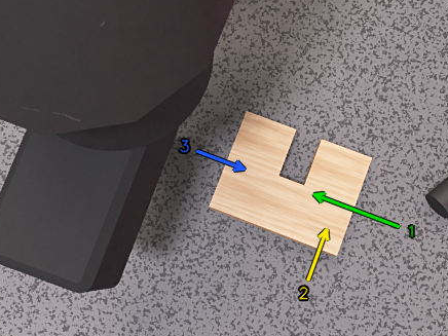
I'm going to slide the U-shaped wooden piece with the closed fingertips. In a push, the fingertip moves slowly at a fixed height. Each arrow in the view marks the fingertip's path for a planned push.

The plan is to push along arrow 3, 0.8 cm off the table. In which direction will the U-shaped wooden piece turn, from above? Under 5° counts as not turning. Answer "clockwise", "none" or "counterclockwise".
none
